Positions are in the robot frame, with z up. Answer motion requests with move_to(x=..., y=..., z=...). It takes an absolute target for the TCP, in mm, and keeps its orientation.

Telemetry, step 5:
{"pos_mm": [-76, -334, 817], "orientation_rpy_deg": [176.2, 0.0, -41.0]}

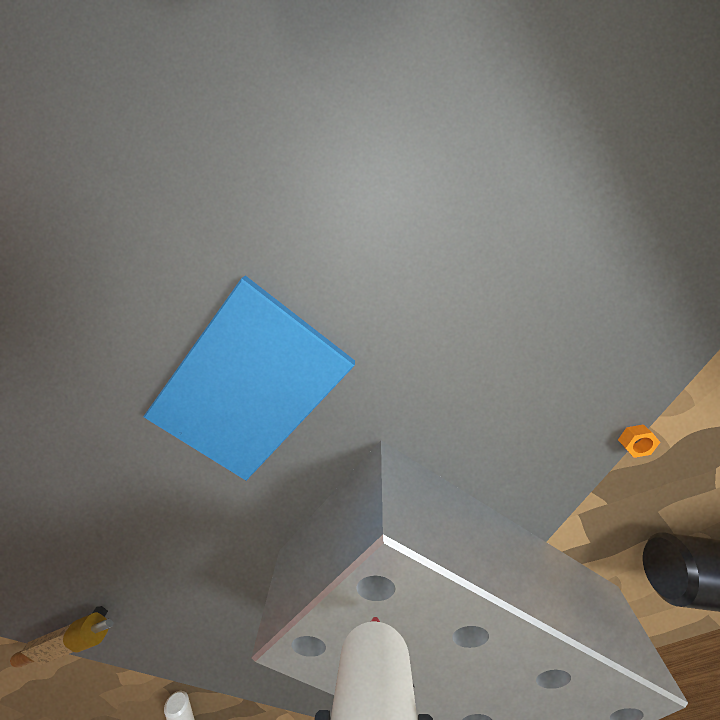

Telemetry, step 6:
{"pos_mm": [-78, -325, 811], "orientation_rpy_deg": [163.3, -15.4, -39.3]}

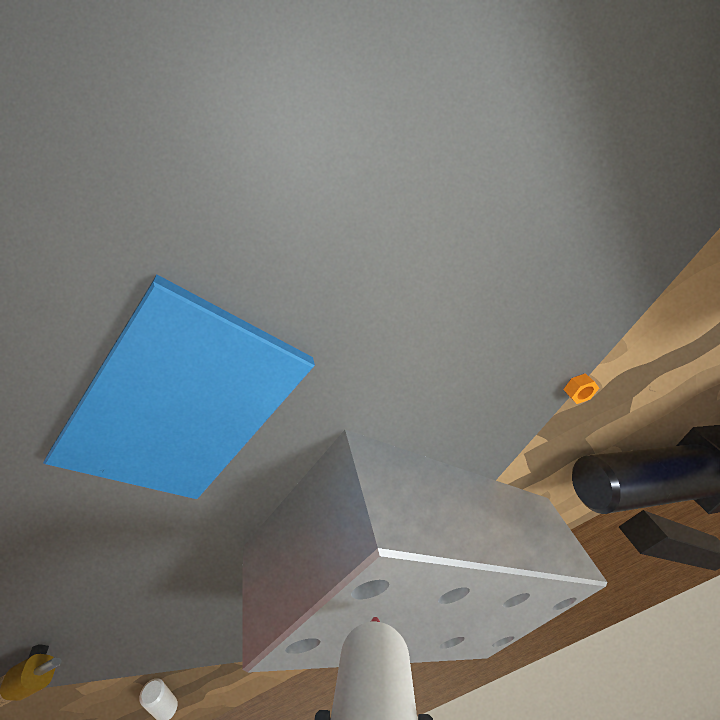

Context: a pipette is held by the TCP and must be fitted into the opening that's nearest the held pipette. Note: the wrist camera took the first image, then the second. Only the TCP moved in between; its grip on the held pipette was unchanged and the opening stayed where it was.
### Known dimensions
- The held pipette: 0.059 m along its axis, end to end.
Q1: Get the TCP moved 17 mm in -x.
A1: move_to(x=-95, y=-325, z=811)
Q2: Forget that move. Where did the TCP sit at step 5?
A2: [-76, -334, 817]
